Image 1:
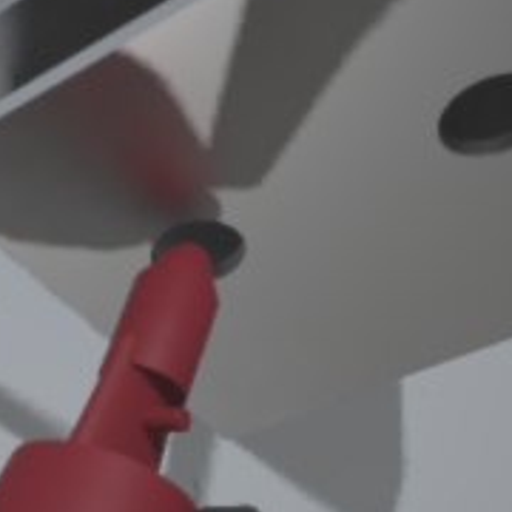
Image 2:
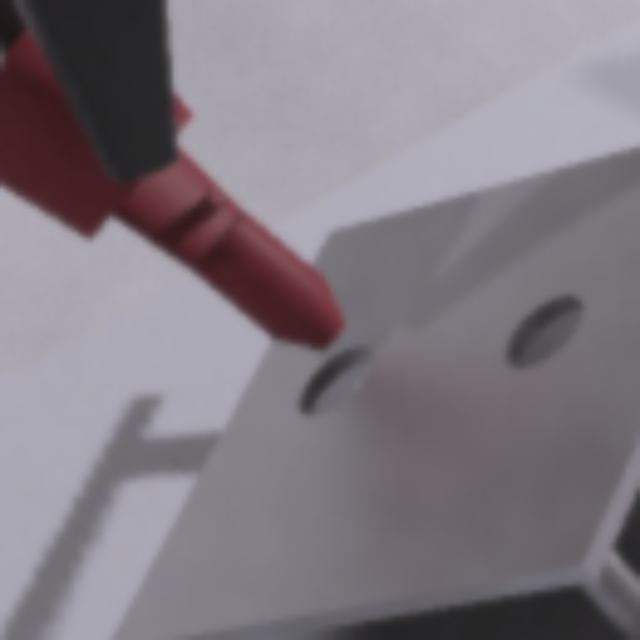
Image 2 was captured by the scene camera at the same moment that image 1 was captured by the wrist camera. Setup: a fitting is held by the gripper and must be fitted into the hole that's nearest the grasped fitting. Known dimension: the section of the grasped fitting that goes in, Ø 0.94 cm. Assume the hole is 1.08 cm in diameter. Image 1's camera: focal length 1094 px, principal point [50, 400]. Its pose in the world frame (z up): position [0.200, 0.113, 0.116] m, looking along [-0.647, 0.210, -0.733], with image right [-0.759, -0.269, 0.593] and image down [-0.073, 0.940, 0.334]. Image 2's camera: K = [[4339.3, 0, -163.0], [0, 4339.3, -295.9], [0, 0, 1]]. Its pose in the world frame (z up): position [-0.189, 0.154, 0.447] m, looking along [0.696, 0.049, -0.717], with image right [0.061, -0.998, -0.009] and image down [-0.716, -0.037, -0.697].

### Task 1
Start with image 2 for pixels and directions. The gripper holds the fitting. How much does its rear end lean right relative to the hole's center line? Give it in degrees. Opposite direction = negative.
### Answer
-8
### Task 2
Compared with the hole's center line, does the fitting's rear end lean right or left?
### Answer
Left
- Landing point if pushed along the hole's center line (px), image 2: [352, 357]
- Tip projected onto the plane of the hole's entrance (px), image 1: [187, 232]
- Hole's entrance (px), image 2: [335, 381]
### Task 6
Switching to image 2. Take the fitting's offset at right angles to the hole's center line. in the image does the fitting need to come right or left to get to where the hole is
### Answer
left
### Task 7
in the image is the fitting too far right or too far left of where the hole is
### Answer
too far right
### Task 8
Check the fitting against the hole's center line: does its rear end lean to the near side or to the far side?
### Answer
Far side
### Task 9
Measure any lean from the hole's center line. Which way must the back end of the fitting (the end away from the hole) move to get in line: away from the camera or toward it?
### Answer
Toward it
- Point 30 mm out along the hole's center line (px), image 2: [172, 205]
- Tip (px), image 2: [334, 338]
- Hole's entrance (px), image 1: [198, 253]
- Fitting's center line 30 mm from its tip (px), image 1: [101, 499]
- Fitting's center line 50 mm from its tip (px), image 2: [3, 62]
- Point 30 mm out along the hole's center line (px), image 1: [225, 487]
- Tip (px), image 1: [190, 254]
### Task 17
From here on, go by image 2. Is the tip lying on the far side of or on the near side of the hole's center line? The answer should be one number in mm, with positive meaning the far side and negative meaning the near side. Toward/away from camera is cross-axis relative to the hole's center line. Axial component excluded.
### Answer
1.7
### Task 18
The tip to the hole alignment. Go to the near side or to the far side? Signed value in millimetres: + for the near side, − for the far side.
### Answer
1.7
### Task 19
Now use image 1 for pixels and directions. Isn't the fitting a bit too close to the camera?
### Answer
Yes
